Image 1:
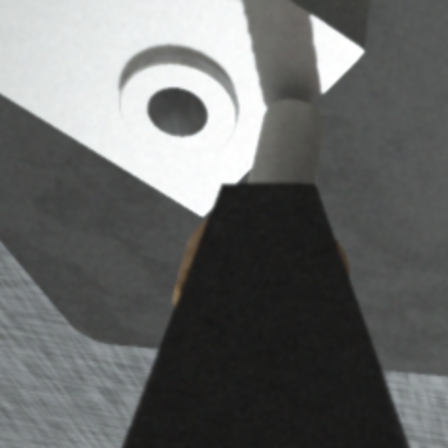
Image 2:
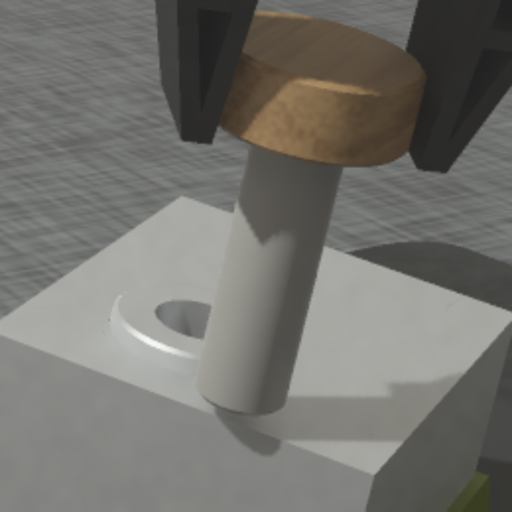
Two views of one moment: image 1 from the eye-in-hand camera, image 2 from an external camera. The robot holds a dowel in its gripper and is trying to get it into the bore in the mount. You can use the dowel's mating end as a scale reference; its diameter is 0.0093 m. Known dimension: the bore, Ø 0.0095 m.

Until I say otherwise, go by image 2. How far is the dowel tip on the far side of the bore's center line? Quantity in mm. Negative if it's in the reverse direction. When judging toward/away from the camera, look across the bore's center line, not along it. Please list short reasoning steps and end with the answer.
Image 2: tip at [238, 396], bore at [199, 320]
Image 1: tip at [293, 122], bore at [177, 112]
Let g be the gap along the axis, d the offset away from image 2's camera, and s the offset to the right in image 2
s ≈ 5.7 mm
In image 2 it looks -6.4 mm out along the axis: 0.92 g + 0.39 d = -6.4
In image 1 it looks 16.7 mm across the axis (right is positive): -1.0 d + 0.02 s = 16.7
Solving: g = 0.1 mm, d = -16.6 mm
Final answer: -16.6

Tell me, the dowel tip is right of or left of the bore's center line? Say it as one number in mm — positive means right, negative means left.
5.7
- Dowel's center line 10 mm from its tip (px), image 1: [285, 166]
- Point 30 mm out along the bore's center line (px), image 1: [127, 257]
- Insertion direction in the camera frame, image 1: [0.12, -0.54, 0.83]
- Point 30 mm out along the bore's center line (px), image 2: [261, 53]
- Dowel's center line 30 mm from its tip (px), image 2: [306, 116]
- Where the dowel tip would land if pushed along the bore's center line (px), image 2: [238, 397]
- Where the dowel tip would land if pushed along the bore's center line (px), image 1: [293, 121]
